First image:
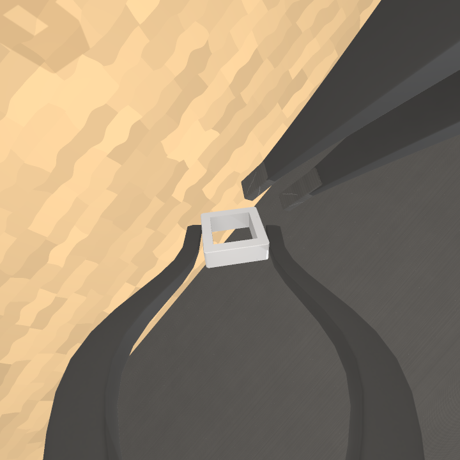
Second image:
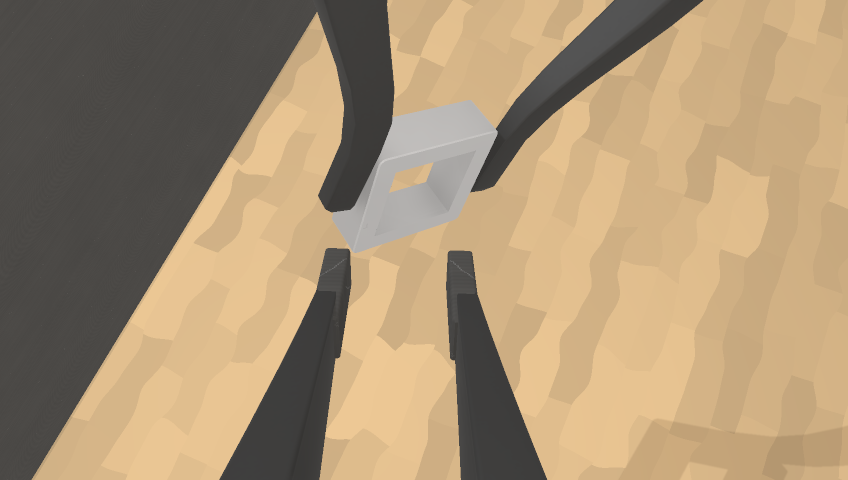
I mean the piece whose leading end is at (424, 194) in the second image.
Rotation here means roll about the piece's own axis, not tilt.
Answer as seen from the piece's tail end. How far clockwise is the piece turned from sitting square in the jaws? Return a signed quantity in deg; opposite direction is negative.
9
